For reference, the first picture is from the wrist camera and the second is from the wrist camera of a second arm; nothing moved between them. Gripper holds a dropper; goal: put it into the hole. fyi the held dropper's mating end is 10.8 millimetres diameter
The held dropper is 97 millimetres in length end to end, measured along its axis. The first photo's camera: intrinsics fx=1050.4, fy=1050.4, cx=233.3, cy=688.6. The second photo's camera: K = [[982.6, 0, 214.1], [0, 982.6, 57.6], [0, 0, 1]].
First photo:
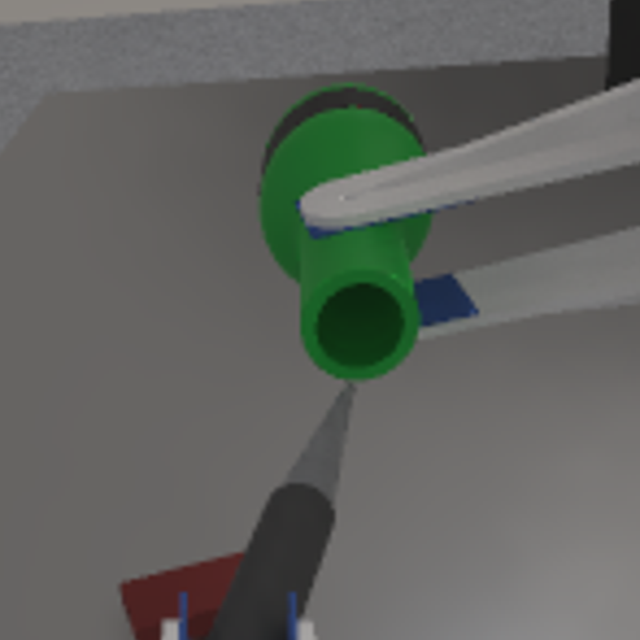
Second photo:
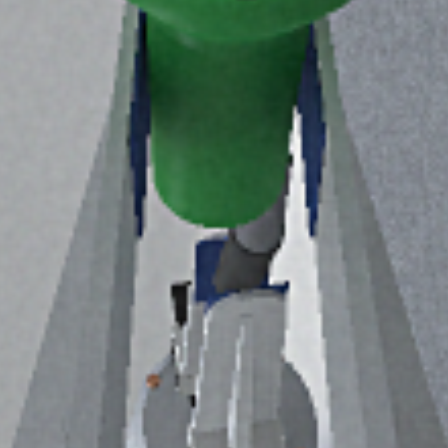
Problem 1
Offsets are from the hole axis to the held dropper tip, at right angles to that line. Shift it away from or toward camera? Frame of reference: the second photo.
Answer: Toward

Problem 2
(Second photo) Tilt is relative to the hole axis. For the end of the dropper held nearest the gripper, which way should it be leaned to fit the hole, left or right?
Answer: right

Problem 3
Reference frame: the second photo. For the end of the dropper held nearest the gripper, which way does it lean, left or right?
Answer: left

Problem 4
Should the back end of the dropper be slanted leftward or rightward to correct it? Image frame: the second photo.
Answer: It should be slanted rightward.

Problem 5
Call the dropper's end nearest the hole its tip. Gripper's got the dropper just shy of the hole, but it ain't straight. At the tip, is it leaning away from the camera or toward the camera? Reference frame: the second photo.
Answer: Toward

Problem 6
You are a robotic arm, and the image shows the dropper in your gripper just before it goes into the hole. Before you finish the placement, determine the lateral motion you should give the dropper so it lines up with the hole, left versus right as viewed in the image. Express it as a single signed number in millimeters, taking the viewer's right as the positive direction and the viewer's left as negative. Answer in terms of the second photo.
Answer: -11.7 mm
